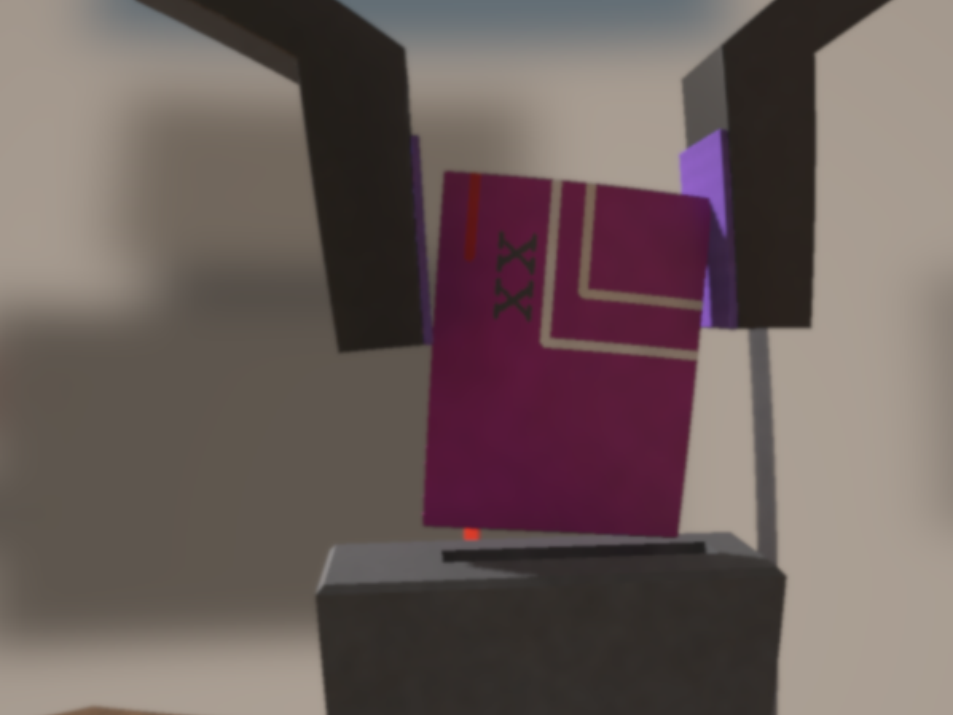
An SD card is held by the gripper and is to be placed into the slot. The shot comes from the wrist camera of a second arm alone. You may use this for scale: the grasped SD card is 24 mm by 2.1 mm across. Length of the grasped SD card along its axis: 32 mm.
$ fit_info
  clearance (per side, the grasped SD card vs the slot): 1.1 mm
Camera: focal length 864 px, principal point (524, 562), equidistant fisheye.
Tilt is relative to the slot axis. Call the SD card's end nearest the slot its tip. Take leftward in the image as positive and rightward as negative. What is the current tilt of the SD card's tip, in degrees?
4°

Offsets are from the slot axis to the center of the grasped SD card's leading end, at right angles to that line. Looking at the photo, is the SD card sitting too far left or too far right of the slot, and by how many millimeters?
Too far left, 2.8 mm
